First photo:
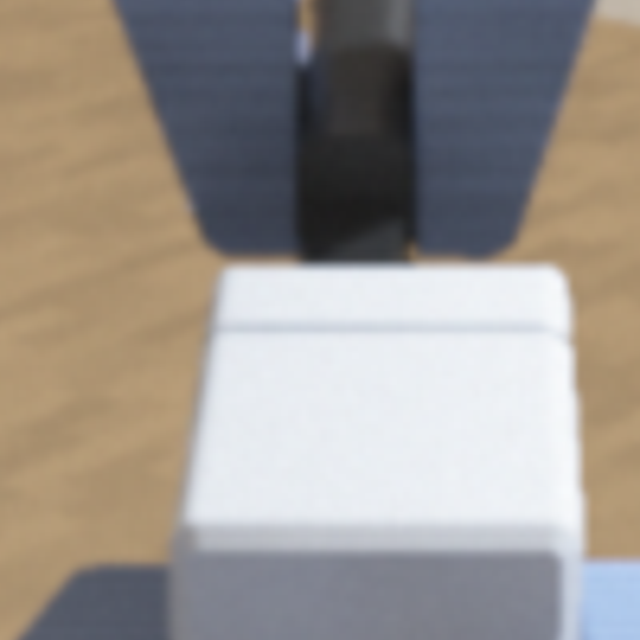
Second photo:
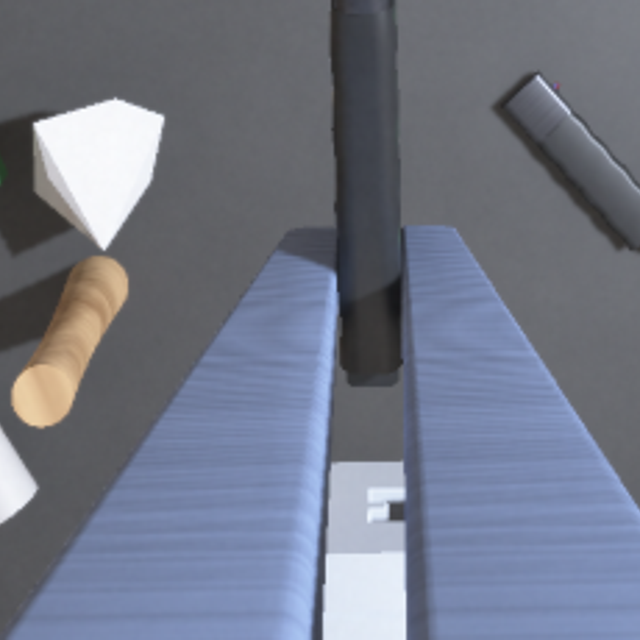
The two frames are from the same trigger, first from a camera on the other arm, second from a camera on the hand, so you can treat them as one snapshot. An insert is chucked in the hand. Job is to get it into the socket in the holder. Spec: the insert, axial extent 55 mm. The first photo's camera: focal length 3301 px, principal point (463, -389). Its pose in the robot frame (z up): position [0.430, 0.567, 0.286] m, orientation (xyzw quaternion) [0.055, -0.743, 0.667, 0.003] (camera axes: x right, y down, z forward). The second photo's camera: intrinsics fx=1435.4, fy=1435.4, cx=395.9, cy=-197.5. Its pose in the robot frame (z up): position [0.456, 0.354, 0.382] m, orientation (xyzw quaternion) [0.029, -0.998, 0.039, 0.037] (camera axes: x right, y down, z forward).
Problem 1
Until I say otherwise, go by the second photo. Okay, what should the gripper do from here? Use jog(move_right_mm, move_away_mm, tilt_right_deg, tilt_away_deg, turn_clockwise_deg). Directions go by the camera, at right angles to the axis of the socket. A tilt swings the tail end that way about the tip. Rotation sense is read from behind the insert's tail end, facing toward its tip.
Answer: jog(2.2, -0.1, 0, 10, 0)

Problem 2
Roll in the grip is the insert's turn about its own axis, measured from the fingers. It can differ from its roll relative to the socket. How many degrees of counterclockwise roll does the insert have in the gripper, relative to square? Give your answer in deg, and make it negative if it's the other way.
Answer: 0
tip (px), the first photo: (352, 298)
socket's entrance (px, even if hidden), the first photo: (388, 427)
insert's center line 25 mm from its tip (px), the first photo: (366, 40)
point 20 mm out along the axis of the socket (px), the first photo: (396, 245)
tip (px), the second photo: (373, 373)
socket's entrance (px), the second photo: (397, 504)
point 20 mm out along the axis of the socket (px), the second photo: (393, 315)
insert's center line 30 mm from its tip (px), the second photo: (366, 103)
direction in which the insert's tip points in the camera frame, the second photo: [0.02, 0.97, 0.25]
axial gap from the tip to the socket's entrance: 13.9 mm
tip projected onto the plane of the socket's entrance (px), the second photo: (376, 504)
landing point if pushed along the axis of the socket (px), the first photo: (342, 429)
